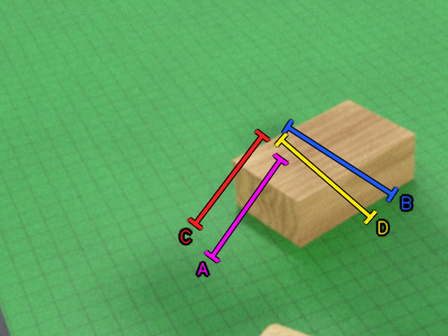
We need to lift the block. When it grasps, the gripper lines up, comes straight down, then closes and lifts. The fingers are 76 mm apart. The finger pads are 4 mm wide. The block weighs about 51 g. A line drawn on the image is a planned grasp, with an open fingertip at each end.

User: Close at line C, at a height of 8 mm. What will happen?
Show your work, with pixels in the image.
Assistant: Open fingertips: (195, 223) and (262, 135)
Way in: clear.
Between the pads: nothing. They close 5 mm to the side of it.
Answer: The fingers miss it, and close on air.
